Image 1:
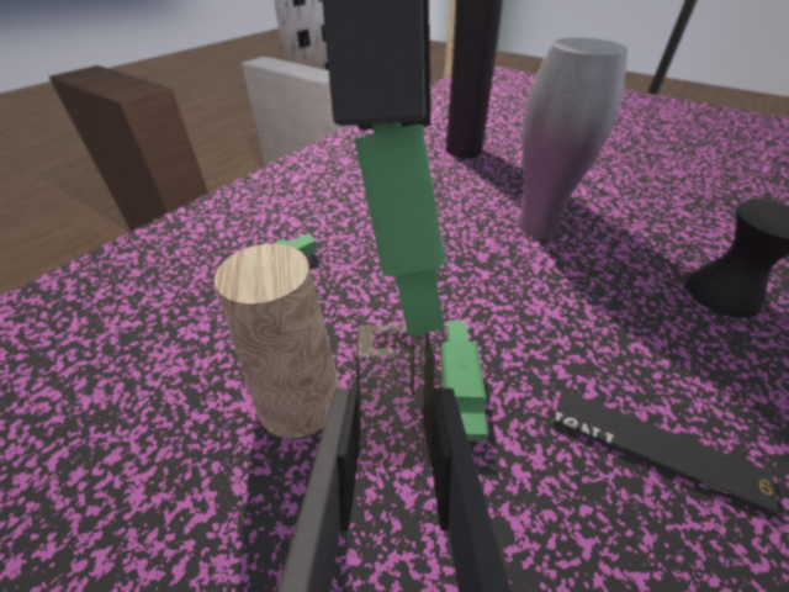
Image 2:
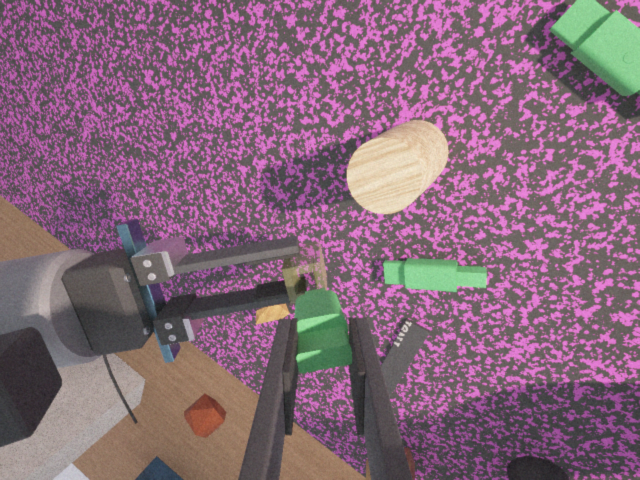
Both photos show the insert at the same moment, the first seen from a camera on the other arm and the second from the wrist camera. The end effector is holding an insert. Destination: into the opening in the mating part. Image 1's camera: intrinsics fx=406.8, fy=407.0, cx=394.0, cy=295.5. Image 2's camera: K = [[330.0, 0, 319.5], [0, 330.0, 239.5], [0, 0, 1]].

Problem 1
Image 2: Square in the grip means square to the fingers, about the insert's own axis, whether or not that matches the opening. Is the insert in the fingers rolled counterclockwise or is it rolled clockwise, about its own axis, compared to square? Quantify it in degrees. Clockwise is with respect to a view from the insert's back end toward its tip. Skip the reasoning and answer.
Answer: 9° counterclockwise

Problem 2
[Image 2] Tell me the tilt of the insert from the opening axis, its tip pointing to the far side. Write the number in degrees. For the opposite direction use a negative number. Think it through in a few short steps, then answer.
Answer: If it were straight, the insert would be seen about 28° from end-on
It's seen about 16° from end-on
Its back end leans 28 - 16 = 12° to the near side, so its tip points to the far side
So: +12

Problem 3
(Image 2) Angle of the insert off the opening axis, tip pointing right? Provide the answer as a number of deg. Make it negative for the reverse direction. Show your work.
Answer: Tip at (316, 299)
50 mm back along its center line: (321, 333)
If it were straight, that would be at (316, 357)
The difference has a component of 4.0 px right
At about 2.48 px/mm, that's 4.0 / 2.48 = 1.6 mm
Its back end leans asin(1.6 / 50) = 2° that way, so its tip points left
So: -2

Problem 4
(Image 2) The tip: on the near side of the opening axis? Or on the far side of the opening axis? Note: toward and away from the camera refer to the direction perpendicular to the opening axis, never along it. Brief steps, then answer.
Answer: Image 2: tip at (316, 299), opening at (304, 283)
Image 1: tip at (425, 326), opening at (393, 338)
Let g be the gap along the axis, d the offset away from image 2's camera, and s the offset to the right in image 2
s ≈ 6.8 mm
In image 2 it looks 7.9 mm out along the axis: 0.43 g + 0.9 d - 0.04 s = 7.9
In image 1 it looks 3.6 mm out along the axis: 0.9 g - 0.09 d + 0.42 s = 3.6
Solving: g = 1.7 mm, d = 8.3 mm
So: Far side
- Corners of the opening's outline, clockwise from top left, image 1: (374, 331), (411, 330), (414, 346), (374, 347)
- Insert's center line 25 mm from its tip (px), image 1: (409, 245)
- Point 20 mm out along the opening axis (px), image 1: (393, 272)
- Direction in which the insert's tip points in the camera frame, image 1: [0.20, 0.95, 0.25]
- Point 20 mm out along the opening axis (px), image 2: (303, 301)
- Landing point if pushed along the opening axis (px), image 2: (316, 297)
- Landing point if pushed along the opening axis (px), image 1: (425, 331)

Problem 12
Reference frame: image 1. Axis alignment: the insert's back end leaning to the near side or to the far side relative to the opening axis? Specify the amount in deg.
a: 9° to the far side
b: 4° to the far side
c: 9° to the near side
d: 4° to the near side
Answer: b

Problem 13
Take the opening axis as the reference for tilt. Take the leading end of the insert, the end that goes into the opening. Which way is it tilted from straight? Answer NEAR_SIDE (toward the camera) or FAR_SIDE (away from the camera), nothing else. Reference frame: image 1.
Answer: NEAR_SIDE
